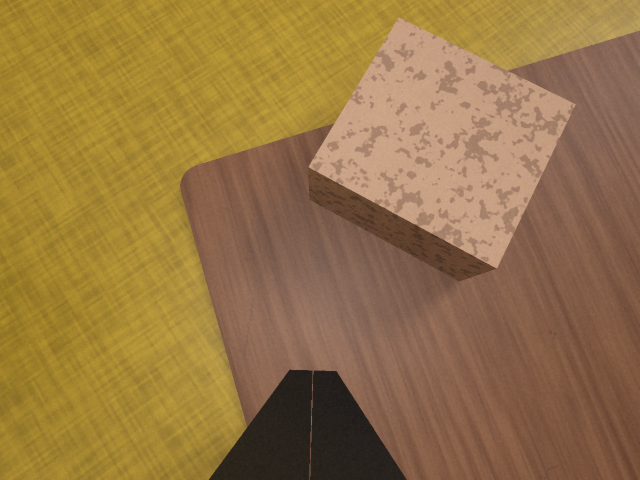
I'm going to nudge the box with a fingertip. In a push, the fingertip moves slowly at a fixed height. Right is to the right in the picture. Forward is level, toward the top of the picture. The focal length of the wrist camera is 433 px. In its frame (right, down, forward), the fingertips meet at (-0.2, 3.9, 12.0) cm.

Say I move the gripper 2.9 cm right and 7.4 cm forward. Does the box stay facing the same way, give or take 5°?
No.
